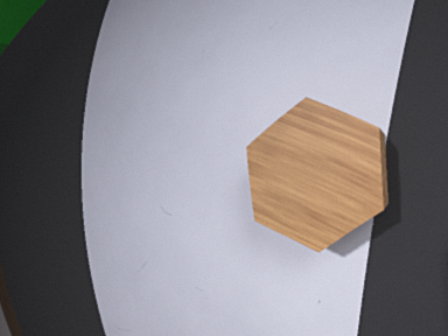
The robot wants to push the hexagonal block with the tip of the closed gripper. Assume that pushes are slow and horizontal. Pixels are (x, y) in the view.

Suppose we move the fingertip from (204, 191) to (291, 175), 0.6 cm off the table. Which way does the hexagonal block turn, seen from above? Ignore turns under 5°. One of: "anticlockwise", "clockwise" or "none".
none
